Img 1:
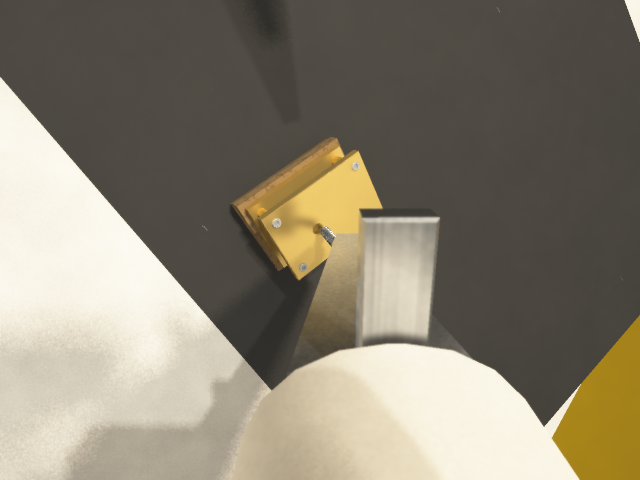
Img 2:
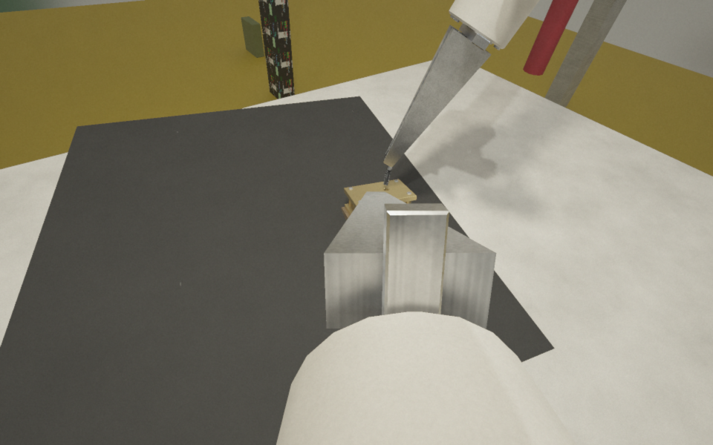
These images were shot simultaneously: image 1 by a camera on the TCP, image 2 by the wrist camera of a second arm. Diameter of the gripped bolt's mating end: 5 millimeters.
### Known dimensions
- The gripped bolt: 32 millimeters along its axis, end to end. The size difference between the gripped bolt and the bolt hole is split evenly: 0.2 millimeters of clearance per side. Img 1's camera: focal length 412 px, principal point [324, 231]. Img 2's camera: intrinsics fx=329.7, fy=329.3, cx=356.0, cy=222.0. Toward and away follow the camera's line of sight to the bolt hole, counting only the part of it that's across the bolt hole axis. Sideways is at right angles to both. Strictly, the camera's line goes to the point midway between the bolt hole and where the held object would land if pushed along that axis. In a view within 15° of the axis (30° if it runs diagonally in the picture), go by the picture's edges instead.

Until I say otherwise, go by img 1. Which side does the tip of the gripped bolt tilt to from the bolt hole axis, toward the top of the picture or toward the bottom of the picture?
Up
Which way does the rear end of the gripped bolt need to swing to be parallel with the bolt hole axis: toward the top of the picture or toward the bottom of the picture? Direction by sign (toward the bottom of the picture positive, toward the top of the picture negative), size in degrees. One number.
-10
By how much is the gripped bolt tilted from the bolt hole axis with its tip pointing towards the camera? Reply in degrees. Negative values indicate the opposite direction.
-4
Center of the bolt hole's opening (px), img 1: [318, 229]
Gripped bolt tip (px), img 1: [324, 230]
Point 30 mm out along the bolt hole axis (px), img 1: [350, 248]
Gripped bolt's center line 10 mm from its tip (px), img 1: [331, 239]
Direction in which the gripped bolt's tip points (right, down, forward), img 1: [-0.34, -0.41, 0.85]
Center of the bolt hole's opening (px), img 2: [386, 189]
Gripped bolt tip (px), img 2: [385, 184]
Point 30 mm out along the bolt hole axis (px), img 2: [387, 160]
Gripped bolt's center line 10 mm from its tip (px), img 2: [387, 175]
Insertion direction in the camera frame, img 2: [0.02, 0.85, 0.53]
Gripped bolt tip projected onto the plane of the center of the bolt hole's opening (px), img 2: [385, 189]
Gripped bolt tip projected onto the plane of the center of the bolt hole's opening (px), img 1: [319, 227]
